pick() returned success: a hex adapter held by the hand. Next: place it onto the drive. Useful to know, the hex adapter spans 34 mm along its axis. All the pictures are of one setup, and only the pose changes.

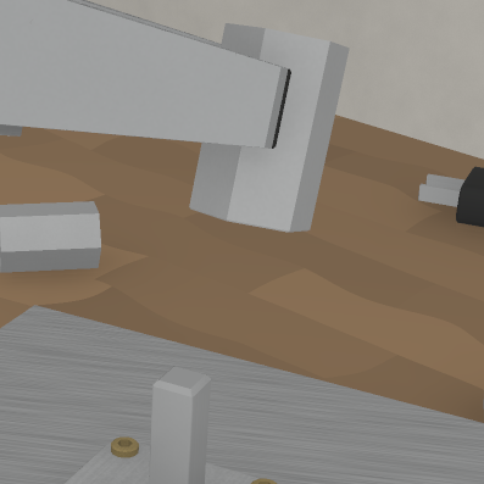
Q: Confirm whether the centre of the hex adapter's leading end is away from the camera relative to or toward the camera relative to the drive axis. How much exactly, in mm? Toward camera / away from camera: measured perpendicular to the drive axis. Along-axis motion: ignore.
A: 13.5 mm toward
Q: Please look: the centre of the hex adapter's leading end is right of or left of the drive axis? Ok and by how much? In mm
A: 11.2 mm right
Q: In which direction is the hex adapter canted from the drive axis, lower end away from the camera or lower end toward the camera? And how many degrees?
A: 16° toward
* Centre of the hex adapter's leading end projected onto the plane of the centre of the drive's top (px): x=235, y=412
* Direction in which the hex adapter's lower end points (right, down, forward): [-0.19, 0.96, 0.22]
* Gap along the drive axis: 41.0 mm

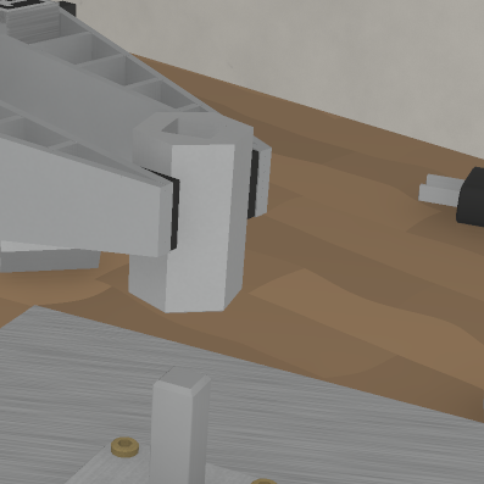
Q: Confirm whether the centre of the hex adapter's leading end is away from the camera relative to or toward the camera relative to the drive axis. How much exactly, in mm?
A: 2.8 mm toward
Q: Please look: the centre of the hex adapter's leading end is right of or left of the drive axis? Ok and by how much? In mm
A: 0.3 mm left
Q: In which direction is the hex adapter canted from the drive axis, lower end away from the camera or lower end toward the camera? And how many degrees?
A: 0°
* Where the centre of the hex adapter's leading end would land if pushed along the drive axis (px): x=180, y=383
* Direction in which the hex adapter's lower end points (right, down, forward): [-0.04, 0.88, 0.47]
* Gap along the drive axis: 21.0 mm

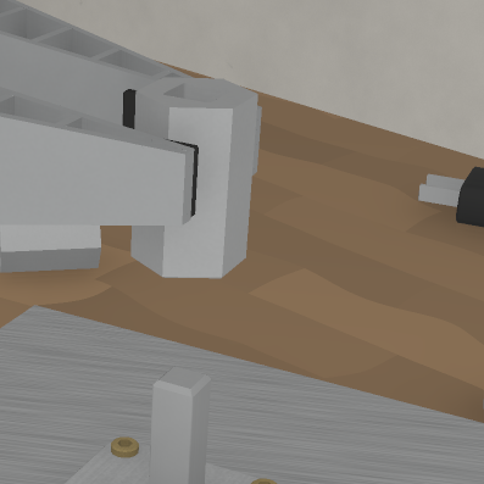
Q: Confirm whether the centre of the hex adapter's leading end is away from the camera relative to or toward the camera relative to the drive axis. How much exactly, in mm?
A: 0.0 mm
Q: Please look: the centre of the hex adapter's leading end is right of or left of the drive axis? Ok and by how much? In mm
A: 0.0 mm
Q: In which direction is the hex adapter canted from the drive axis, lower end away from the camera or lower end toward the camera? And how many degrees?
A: 0°
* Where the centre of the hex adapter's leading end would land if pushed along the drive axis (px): x=182, y=377
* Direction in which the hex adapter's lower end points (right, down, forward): [-0.04, 0.88, 0.47]
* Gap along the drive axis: 26.9 mm

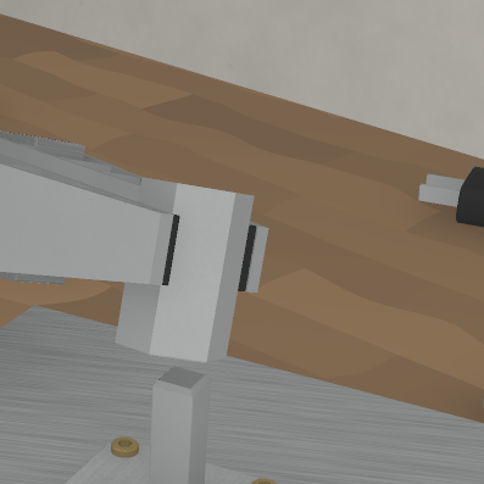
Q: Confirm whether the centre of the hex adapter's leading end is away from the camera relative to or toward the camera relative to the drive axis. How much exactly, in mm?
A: 4.6 mm toward
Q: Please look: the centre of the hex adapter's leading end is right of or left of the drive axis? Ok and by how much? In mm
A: 2.6 mm left
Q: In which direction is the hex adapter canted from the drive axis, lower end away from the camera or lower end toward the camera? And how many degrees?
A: 20° toward
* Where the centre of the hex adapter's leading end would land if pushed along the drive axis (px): x=169, y=387
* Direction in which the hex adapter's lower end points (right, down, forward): [-0.16, 0.98, 0.14]
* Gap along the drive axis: 8.2 mm

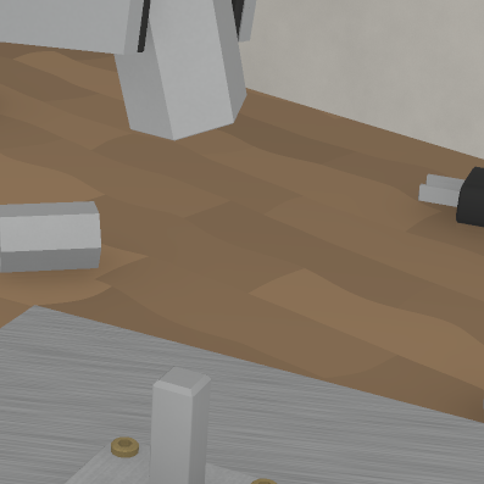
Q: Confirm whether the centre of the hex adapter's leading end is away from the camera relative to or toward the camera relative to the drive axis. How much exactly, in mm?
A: 2.0 mm toward
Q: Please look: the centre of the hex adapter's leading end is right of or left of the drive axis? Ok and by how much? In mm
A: 1.3 mm left
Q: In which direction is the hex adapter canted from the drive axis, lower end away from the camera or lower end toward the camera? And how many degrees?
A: 8° away
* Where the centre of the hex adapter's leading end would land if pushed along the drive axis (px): x=175, y=381
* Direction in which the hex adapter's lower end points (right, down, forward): [0.19, 0.81, 0.56]
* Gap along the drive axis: 57.0 mm

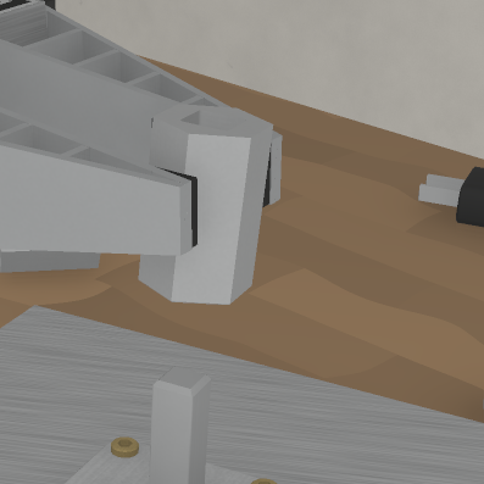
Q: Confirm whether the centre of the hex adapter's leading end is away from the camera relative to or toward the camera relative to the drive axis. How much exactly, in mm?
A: 0.8 mm toward
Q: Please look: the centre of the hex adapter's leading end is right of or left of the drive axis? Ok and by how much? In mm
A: 1.6 mm right
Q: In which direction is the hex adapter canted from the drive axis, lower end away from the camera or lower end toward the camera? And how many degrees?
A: 1° toward
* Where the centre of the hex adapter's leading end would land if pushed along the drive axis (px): x=189, y=379
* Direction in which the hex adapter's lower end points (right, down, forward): [-0.09, 0.89, 0.44]
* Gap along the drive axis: 21.8 mm

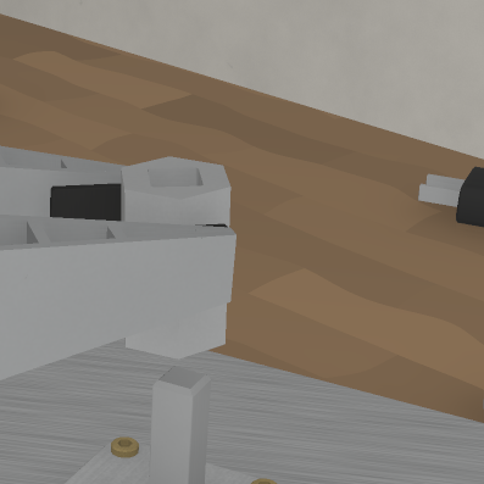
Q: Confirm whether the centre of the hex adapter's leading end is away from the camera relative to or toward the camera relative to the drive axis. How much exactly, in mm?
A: 2.7 mm toward
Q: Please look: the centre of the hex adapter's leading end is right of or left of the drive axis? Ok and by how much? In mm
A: 2.4 mm left
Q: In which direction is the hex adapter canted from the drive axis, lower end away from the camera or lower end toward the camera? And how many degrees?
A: 1° away
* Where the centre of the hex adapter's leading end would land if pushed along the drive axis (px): x=170, y=382
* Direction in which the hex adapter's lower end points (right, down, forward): [-0.01, 0.87, 0.48]
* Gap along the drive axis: 11.4 mm

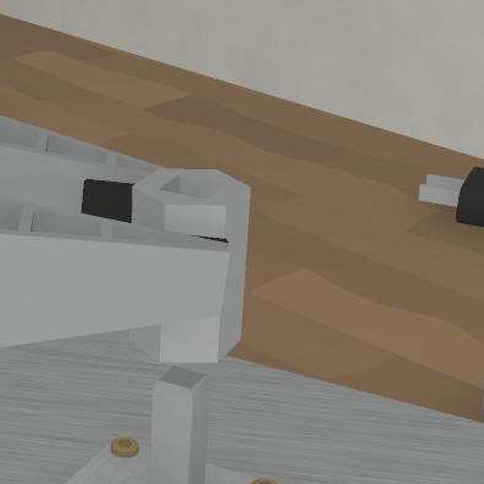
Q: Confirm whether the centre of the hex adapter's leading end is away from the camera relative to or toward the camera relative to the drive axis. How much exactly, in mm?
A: 0.1 mm toward
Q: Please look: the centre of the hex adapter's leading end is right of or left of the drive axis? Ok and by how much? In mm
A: 0.2 mm right
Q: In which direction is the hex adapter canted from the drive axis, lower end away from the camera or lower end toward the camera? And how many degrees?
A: 0°
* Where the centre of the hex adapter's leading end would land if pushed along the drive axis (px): x=183, y=377
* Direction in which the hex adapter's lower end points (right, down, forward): [-0.03, 0.88, 0.47]
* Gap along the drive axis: 8.5 mm
